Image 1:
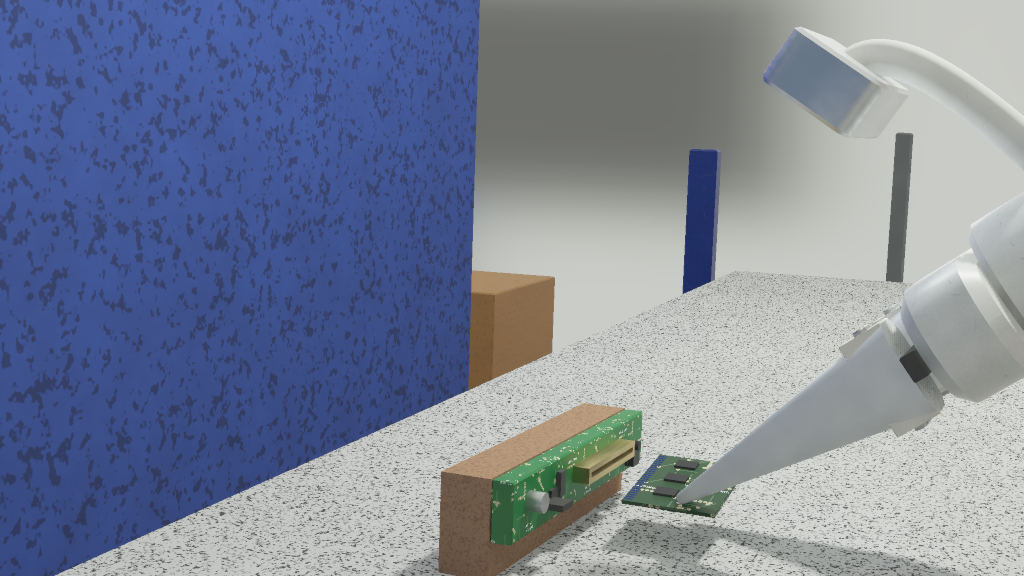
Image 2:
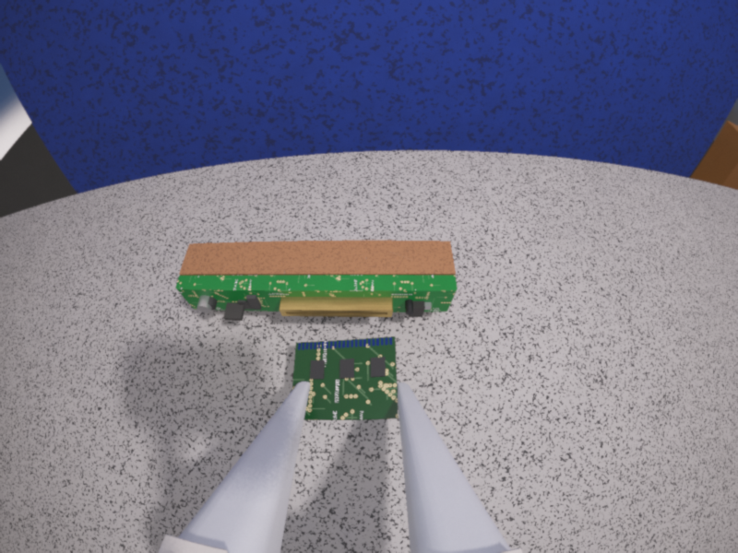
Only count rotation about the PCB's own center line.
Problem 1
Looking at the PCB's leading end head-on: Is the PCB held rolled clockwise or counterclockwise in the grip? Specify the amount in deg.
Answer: Clockwise, 10 degrees
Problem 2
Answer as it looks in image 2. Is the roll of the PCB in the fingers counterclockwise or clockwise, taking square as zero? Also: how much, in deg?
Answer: Counterclockwise, 10 degrees
